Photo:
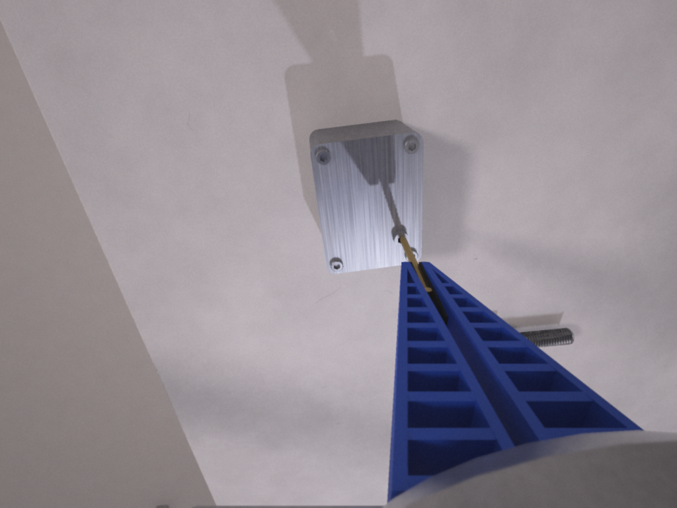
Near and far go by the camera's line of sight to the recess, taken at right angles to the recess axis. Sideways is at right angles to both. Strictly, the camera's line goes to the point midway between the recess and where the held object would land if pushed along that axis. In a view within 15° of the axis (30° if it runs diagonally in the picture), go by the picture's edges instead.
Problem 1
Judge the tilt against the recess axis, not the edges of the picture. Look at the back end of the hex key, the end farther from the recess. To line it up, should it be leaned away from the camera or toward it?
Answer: Away
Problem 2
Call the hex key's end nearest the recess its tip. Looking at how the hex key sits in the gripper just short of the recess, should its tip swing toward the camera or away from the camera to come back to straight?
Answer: Its tip should swing 6.8° toward the camera.
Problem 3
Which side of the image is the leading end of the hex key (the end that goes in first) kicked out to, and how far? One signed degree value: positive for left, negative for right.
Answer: -1.8°
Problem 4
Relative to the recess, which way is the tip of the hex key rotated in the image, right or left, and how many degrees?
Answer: Right, 1.8 degrees
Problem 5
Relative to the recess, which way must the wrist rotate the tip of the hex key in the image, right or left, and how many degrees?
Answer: Left, 1.8 degrees
